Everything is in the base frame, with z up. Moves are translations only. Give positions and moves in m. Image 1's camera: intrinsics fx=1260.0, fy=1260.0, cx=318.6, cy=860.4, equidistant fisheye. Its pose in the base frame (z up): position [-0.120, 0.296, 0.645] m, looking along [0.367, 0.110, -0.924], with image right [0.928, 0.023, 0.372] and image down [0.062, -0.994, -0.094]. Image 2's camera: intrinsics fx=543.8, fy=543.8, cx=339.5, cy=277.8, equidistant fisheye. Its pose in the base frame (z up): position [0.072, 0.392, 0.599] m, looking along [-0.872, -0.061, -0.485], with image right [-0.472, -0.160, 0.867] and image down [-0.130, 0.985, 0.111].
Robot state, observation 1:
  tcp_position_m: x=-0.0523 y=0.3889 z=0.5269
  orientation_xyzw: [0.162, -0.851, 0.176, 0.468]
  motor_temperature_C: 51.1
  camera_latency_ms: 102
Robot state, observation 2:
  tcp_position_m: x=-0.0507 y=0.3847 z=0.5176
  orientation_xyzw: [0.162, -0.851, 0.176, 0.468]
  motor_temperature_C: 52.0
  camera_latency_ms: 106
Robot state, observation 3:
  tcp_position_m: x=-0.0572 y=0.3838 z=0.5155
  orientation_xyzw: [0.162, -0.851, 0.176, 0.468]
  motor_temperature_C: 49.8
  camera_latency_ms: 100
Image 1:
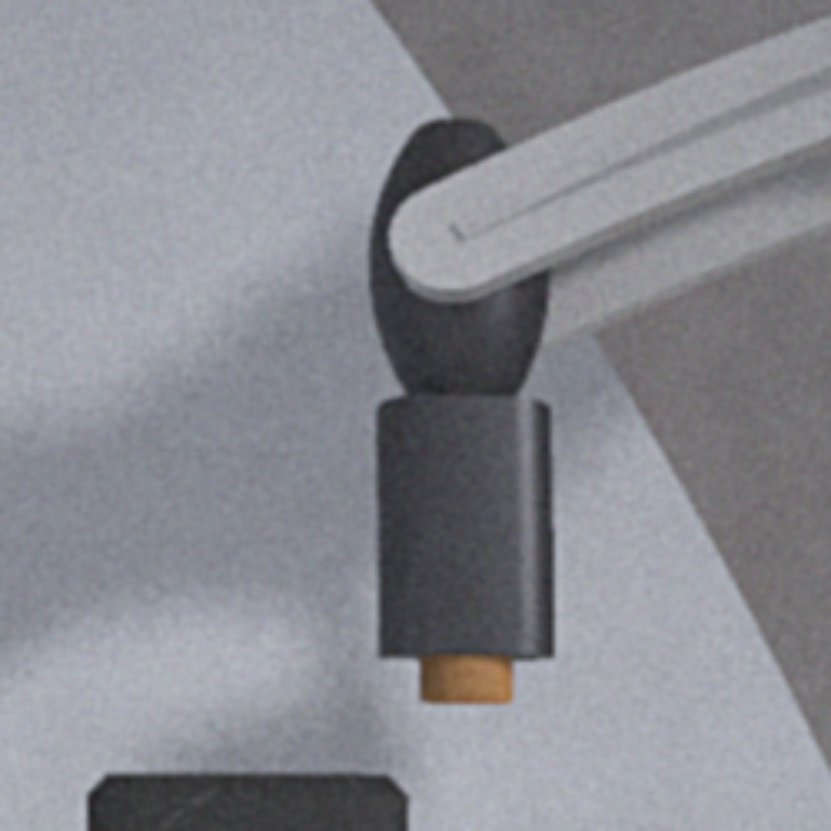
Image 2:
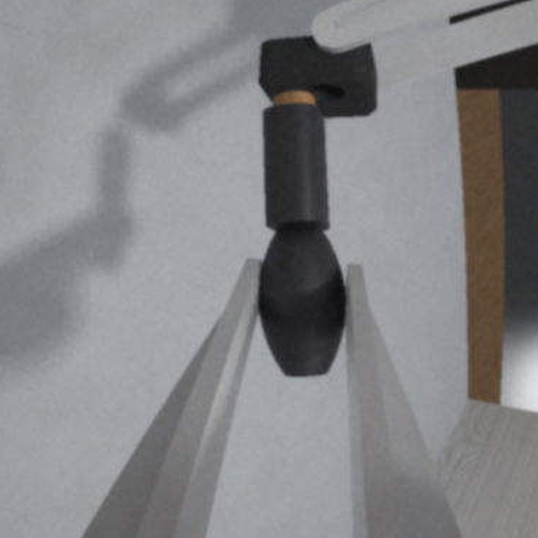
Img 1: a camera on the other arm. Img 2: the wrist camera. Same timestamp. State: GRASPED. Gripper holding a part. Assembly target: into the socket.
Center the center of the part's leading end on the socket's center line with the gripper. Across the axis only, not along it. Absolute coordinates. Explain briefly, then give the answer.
Now at x=-0.0572 y=0.3838 z=0.5155
Move by x=-0.0200 y=-0.0012 z=-0.0017
x: -0.0572 - 0.0200 = -0.0772
y: 0.3838 - 0.0012 = 0.3826
z: 0.5155 - 0.0017 = 0.5138
Final answer: x=-0.0772 y=0.3826 z=0.5138
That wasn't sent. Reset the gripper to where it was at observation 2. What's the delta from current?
x=0.0065 y=0.0009 z=0.0021
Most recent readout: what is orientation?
[0.162, -0.851, 0.176, 0.468]
